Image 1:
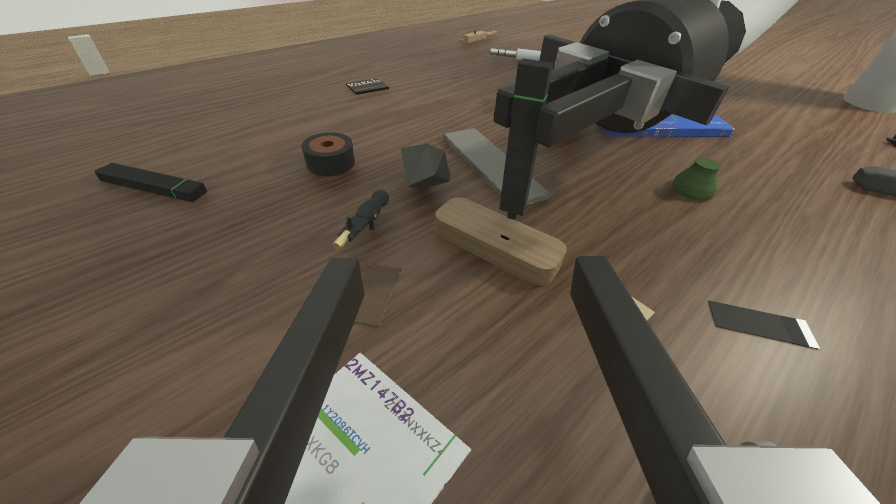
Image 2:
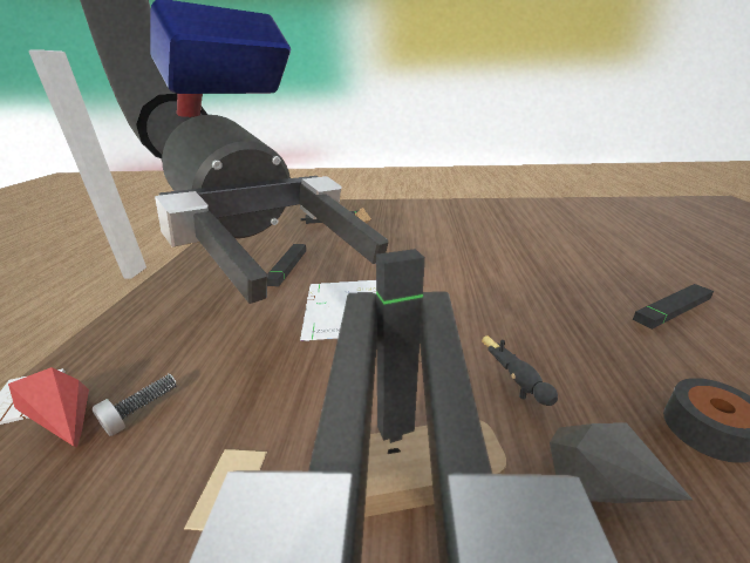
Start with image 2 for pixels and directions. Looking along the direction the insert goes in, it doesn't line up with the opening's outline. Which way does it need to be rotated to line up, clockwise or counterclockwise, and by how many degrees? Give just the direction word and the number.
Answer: clockwise 10
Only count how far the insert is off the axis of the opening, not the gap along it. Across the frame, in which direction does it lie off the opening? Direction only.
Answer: right
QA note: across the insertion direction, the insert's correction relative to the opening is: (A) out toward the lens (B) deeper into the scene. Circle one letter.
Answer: B
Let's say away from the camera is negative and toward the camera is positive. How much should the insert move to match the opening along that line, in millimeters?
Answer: -3.2 mm
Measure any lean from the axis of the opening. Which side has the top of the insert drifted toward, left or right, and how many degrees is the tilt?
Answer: Right, 2°
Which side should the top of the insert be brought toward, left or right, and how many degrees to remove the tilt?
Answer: Left, 2°
